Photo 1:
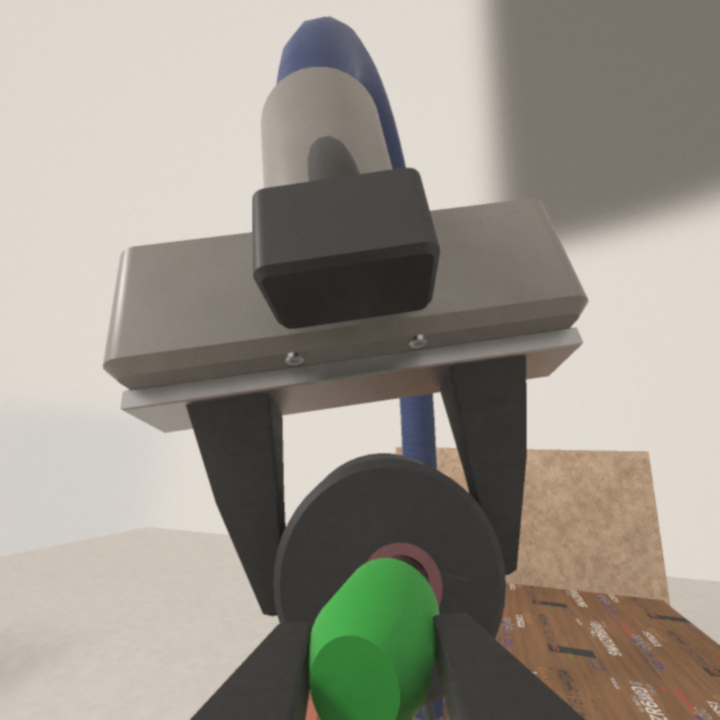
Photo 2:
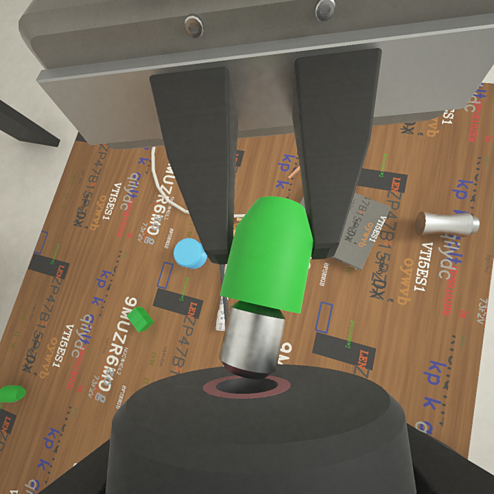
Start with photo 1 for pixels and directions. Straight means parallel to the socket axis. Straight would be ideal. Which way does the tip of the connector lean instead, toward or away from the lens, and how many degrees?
Away from the lens, 4°
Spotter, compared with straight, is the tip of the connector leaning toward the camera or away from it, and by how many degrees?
Away from the camera, 4°
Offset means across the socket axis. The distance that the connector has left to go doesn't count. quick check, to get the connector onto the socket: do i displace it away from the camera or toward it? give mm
away from the camera, 1 mm
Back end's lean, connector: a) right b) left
b
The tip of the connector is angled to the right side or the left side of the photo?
It is angled to the right side.
